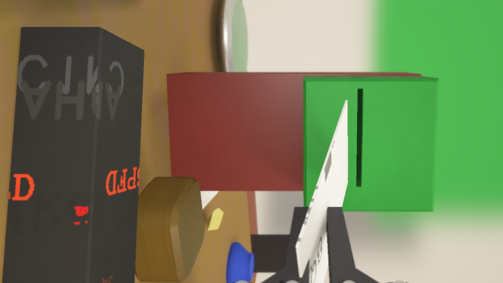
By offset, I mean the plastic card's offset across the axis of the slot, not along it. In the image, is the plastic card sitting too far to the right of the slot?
No

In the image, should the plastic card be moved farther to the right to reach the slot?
Yes

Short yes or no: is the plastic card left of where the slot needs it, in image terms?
Yes

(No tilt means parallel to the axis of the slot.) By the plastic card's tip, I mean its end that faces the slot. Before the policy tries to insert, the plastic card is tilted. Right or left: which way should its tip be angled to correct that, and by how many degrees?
Left, 14 degrees

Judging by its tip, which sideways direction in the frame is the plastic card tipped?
Right

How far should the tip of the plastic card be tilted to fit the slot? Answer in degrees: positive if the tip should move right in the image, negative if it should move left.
-14°

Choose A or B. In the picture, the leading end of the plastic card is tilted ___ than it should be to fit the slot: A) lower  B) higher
B

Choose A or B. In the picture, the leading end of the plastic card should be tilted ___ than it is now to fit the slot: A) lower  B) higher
A
